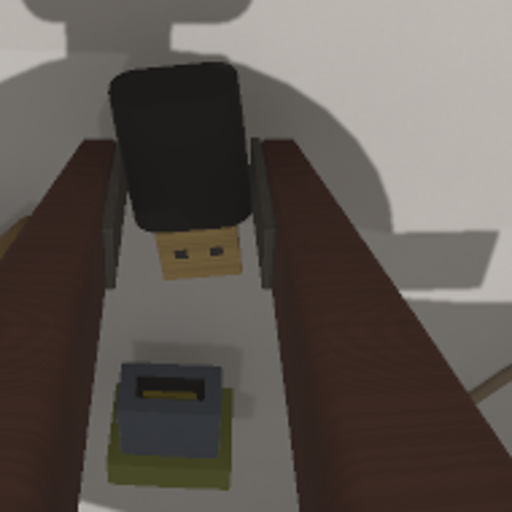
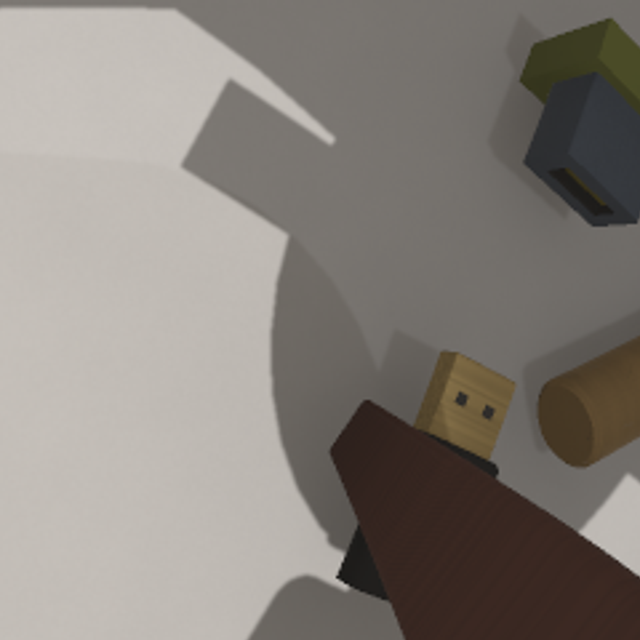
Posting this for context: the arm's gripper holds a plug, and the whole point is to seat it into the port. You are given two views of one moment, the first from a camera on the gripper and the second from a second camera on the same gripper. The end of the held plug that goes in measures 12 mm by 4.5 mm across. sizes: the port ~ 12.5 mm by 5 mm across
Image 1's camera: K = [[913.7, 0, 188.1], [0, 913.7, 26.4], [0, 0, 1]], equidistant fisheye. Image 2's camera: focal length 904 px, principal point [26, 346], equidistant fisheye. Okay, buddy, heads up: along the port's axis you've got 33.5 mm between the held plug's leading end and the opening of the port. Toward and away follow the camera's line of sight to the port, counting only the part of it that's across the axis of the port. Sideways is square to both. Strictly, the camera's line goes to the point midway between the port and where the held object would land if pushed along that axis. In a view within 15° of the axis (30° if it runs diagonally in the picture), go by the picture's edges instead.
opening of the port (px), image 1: [170, 388]
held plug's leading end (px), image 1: [202, 267]
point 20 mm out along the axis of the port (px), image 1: [169, 320]
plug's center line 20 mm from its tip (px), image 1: [187, 170]
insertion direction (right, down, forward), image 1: [-0.01, 0.84, 0.54]
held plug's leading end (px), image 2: [479, 366]
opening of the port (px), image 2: [581, 192]
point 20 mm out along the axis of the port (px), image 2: [537, 303]
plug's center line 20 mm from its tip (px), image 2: [429, 498]
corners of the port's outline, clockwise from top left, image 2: [545, 170], [567, 167], [615, 213], [593, 215]
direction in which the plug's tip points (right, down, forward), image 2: [0.38, -0.92, 0.01]
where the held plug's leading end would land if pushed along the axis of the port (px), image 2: [560, 172]
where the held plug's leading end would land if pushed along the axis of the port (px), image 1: [199, 389]

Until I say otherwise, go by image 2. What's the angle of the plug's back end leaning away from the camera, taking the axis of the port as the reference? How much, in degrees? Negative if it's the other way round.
+5

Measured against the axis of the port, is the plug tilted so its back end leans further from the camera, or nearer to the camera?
further

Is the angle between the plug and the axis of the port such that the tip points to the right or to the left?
left

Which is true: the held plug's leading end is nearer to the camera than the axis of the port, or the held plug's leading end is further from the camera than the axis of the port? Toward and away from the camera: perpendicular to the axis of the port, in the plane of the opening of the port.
nearer

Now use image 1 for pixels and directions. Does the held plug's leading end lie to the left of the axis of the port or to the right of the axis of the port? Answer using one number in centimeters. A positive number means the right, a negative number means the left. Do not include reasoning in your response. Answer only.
+0.5
